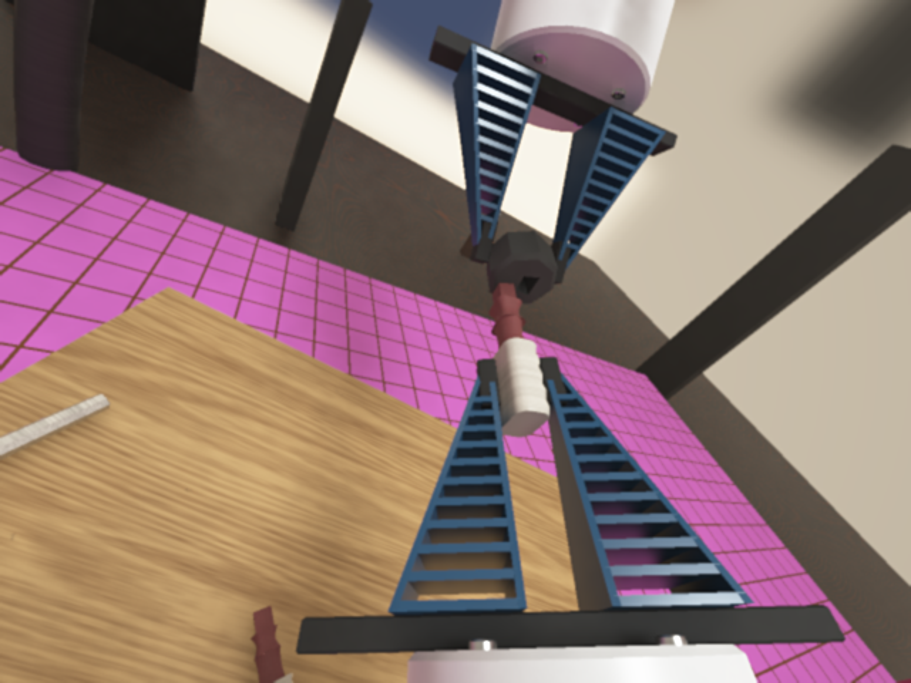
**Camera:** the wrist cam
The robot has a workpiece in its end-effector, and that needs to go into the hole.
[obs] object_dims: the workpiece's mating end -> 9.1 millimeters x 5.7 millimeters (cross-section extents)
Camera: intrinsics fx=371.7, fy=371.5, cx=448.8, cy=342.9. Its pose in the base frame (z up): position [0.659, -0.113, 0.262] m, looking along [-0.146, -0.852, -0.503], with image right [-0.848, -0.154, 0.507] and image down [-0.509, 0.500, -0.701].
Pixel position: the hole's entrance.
(526, 284)

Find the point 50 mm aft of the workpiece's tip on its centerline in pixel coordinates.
(519, 397)

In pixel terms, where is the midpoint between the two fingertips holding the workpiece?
(515, 364)

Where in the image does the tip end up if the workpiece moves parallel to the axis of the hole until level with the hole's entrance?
(501, 289)

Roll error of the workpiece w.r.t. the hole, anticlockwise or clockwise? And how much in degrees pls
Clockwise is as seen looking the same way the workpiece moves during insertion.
0°

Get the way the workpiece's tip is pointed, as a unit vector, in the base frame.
[0.31, -0.93, 0.21]

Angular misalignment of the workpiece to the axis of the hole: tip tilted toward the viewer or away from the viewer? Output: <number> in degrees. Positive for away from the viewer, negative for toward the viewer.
0

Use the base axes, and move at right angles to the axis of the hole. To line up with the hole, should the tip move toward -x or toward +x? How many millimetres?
-x, 7.1 mm

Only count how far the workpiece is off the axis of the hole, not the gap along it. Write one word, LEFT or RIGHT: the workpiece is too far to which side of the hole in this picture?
LEFT

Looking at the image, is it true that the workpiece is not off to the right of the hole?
Yes

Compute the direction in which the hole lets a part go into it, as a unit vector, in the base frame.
[0.31, -0.93, 0.21]

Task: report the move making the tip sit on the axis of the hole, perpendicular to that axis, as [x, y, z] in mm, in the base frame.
[-7.1, -0.9, 6.8]

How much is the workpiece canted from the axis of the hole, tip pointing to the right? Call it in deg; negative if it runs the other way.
0
